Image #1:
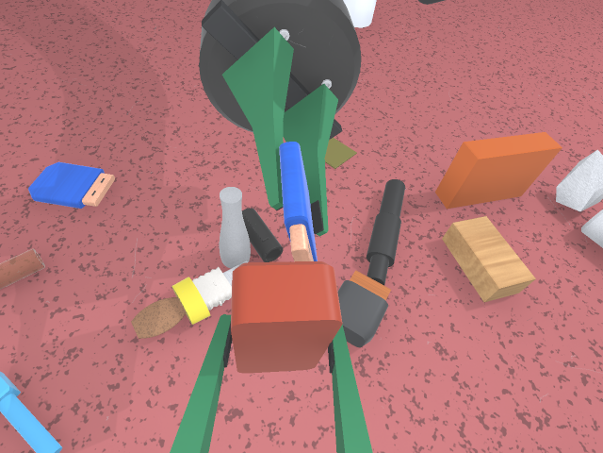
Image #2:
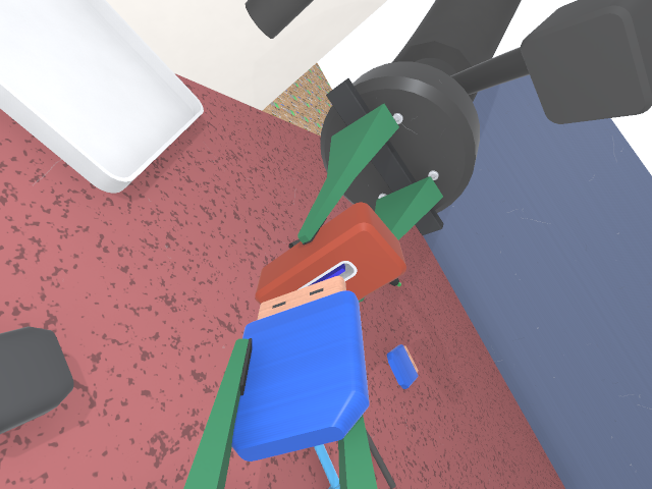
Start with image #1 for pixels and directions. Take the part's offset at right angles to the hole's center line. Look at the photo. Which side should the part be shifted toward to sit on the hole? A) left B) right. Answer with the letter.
A
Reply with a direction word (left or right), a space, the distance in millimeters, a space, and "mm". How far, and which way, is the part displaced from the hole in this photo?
right 7.5 mm
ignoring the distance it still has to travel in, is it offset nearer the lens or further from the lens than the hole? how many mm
further from the lens, 0.8 mm
